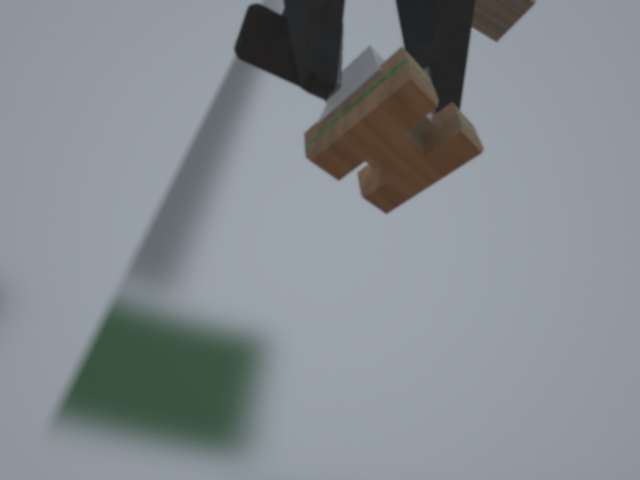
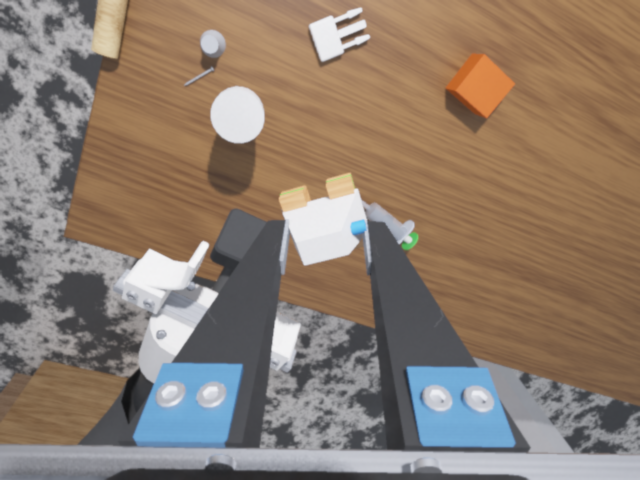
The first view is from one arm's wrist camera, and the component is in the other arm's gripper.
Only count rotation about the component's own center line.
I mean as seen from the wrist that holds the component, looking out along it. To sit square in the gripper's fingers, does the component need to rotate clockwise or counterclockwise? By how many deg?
Clockwise, 17.5°
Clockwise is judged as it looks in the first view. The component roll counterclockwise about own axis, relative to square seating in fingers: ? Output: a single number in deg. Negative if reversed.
-17.5
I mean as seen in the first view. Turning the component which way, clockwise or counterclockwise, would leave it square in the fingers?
Counterclockwise
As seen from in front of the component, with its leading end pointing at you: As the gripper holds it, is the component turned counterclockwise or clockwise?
Clockwise
